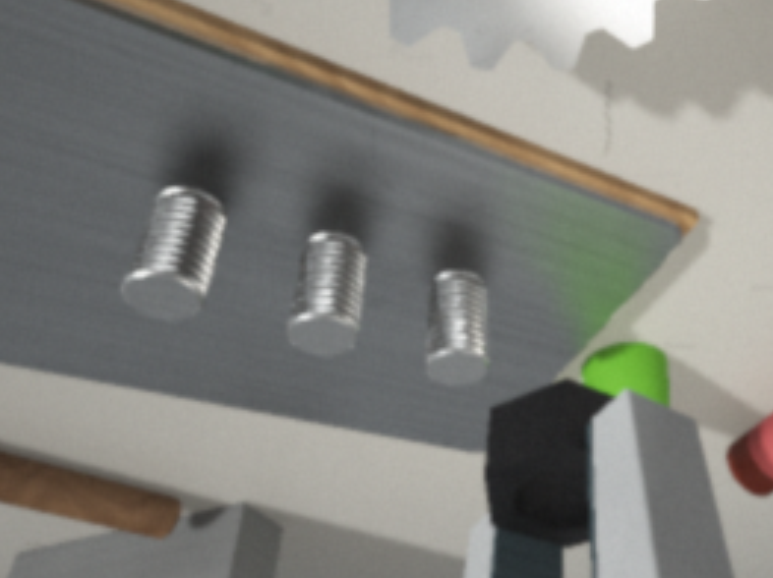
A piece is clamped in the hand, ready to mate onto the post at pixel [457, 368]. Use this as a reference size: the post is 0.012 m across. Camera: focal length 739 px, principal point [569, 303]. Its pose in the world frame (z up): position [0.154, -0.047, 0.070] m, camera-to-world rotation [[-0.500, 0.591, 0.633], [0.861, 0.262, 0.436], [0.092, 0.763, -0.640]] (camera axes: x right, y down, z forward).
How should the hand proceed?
Swing the piece's rear end 5 degrees to the right and 7 degrees away from the viewer, pivoting on its leading end. Shift the piece 1.64 cm to the left and 2.95 cm away from the viewer. Then push it straight on.
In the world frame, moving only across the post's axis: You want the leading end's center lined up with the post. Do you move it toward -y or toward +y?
-y
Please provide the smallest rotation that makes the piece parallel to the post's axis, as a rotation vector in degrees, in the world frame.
[-8, 4, 0]
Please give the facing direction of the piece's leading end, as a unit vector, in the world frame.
[0.07, 0.14, -0.99]
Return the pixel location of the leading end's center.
[567, 432]
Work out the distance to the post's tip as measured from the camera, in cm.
14.0 cm
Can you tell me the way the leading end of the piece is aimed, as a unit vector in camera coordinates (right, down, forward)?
[0.00, -0.68, 0.74]
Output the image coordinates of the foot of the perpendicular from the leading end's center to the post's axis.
[456, 534]
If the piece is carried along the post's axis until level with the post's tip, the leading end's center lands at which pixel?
[549, 255]
